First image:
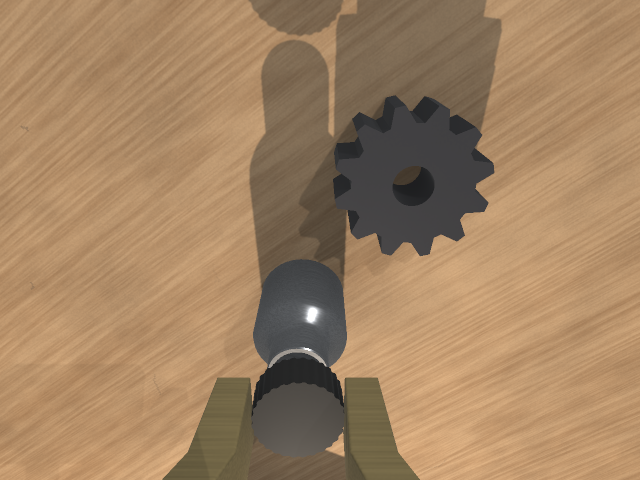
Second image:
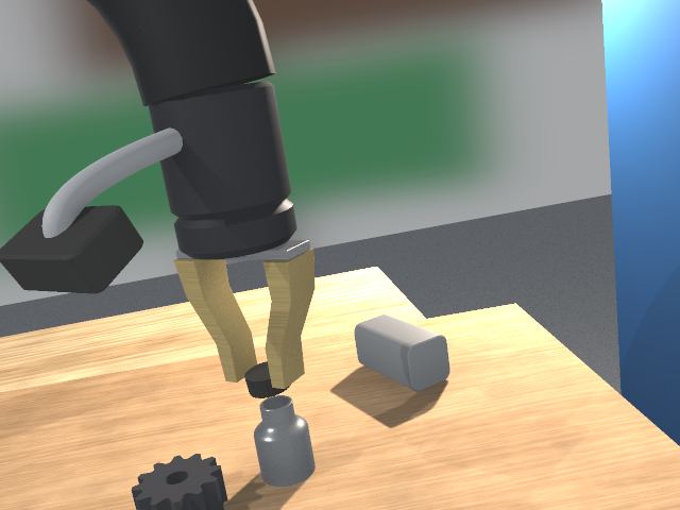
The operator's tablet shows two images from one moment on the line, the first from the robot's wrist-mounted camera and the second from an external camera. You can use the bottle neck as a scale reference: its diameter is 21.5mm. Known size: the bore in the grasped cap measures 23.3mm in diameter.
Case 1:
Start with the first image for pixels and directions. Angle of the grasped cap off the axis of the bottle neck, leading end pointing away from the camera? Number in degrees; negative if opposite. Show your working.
Leading end at (298, 394)
10 mm back along its center line: (298, 416)
If it were straight, that would be at (296, 418)
The difference has a component of 1.9 px towards the camera
At about 2.45 px/mm, that's 1.9 / 2.45 = 0.8 mm
Its back end leans asin(0.8 / 10) = 5° that way, so its leading end points away from the camera
So: 5

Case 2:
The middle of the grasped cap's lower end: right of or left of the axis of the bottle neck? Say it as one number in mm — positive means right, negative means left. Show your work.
Leading end at (298, 394), bottle neck at (297, 372)
Gap along the axis ≈ 11.7 mm
Pushed straight on, it lands at (299, 369)
Its miss has a component of 1.7 px right
Scale that way ≈ 2.9 px/mm
Offset = 1.7 / 2.9 = 0.6 mm
So: 0.6

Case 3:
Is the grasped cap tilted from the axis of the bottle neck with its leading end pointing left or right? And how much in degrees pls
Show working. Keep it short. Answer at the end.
Leading end at (298, 394)
10 mm back along its center line: (298, 416)
If it were straight, that would be at (296, 418)
The difference has a component of 1.5 px right
At about 3.32 px/mm, that's 1.5 / 3.32 = 0.5 mm
Its back end leans asin(0.5 / 10) = 3° that way, so its leading end points left
So: left, 3°

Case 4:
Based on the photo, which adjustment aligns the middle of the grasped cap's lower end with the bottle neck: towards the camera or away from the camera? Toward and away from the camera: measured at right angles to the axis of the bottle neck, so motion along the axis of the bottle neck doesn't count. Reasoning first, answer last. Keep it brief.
The first image: leading end at (298, 394), bottle neck at (297, 372)
The second image: leading end at (270, 387), bottle neck at (275, 402)
Let g be the gap along the axis, d the offset away from the first image's camera, and s the offset to the right in the first image
s ≈ 0.6 mm
In the first image it looks 6.7 mm out along the axis: 0.66 g + 0.75 d = 6.7
In the second image it looks 10.3 mm out along the axis: 0.9 g + 0.3 d + 0.3 s = 10.3
Solving: g = 11.7 mm, d = -1.4 mm
So: away
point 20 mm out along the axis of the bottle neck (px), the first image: (295, 417)
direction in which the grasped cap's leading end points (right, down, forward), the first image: [-0.05, -0.36, 0.93]
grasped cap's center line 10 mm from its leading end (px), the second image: (266, 373)
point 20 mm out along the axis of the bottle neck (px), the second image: (270, 374)
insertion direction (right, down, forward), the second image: [0.15, 0.96, 0.25]
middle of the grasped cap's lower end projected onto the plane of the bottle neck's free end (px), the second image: (273, 403)
